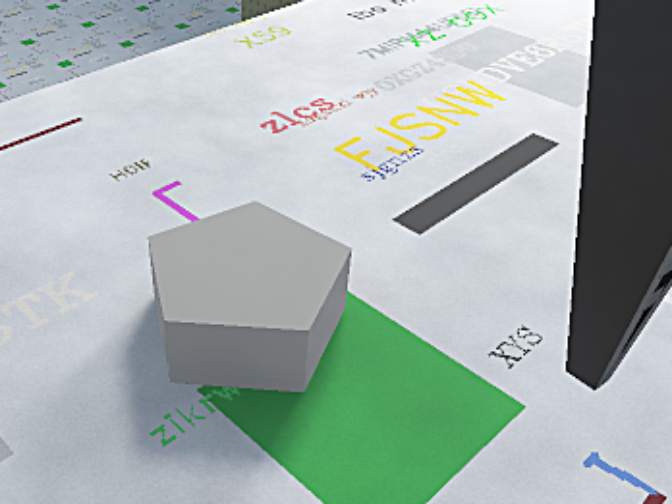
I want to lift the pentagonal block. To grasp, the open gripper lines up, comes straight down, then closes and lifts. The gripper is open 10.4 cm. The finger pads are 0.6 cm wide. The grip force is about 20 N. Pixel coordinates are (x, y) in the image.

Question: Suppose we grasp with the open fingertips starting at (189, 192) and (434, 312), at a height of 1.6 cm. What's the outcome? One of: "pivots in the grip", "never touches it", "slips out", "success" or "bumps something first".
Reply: success
